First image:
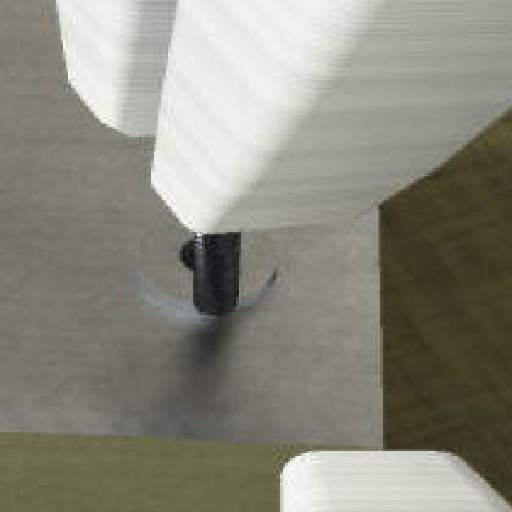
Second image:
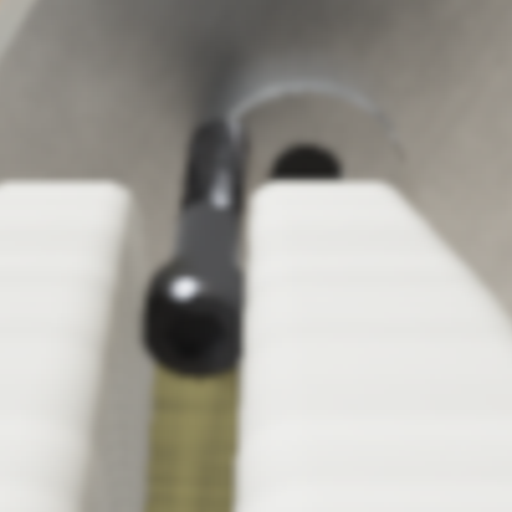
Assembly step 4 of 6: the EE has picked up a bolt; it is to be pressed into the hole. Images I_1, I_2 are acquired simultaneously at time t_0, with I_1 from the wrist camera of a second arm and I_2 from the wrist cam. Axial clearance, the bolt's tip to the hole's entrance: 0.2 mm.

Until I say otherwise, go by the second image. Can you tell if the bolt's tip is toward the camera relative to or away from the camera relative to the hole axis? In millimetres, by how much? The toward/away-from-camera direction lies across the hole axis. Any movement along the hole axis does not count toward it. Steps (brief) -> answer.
The second image: tip at (219, 145), hole at (306, 176)
The first image: tip at (215, 302), hole at (207, 255)
Let g be the gap along the axis, d the offset away from the second image's camera, and s the offset to the right in the second image
s ≈ -5.7 mm
In the second image it looks -1.8 mm out along the axis: 0.48 g + 0.87 d + 0.04 s = -1.8
In the first image it looks -4.0 mm out along the axis: 0.72 g + 0.31 d + 0.62 s = -4.0
Solving: g = 0.2 mm, d = -1.9 mm
=> toward, 1.9 mm
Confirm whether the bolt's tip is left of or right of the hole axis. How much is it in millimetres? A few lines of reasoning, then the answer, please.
Tip at (219, 145), hole at (306, 176)
Gap along the axis ≈ 0.2 mm
Pushed straight in, it lands at (219, 143)
Its miss has a component of 89.4 px left
Scale that way ≈ 15.7 px/mm
Offset = 89.4 / 15.7 = 5.7 mm
=> left, 5.7 mm
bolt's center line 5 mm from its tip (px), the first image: (217, 260)
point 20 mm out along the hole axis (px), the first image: (213, 77)
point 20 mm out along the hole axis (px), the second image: (302, 355)
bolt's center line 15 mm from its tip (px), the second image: (204, 271)
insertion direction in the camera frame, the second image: [0.00, -0.42, 0.91]
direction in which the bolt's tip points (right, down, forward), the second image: [0.00, -0.42, 0.91]
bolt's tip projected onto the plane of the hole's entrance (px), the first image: (215, 303)
